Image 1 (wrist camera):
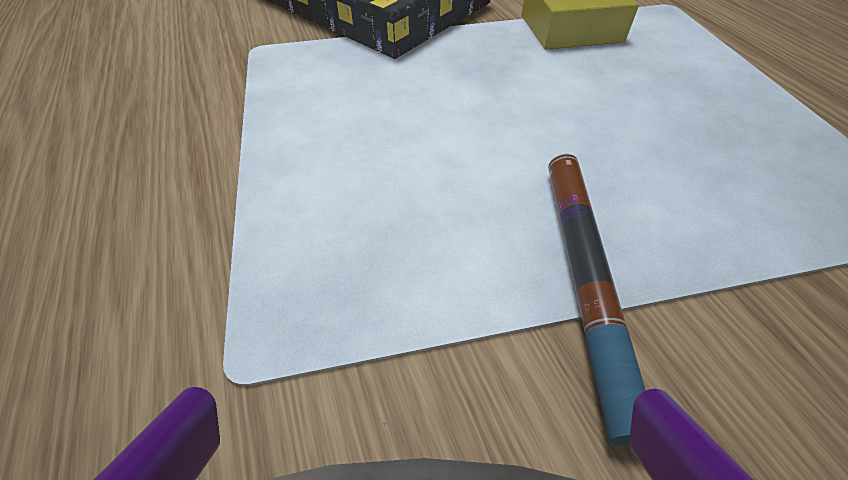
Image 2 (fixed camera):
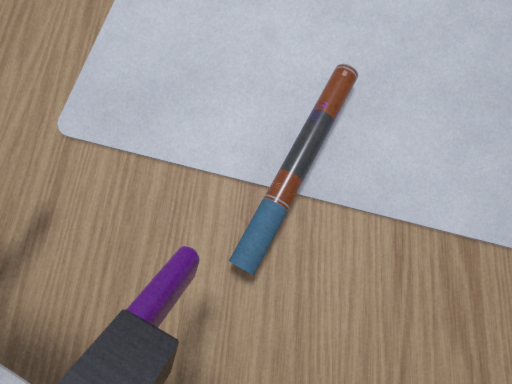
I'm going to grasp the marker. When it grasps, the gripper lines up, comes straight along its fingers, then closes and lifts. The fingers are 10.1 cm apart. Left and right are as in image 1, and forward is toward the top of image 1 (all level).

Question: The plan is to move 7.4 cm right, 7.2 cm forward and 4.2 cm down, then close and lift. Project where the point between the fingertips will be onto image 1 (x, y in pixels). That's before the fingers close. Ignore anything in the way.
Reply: (596, 270)

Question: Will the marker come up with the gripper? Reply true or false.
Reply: true

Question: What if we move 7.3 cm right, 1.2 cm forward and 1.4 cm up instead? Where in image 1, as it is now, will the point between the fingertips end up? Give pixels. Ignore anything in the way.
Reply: (729, 349)

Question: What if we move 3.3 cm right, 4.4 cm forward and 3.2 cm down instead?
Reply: (512, 319)

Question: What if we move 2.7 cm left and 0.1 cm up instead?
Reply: (313, 416)
